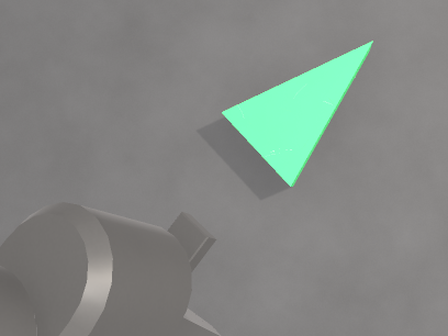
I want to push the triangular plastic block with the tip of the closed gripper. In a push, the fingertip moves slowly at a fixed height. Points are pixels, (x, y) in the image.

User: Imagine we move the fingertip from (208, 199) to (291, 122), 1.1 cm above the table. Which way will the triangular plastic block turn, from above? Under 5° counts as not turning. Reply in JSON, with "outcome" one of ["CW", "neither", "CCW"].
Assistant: {"outcome": "neither"}
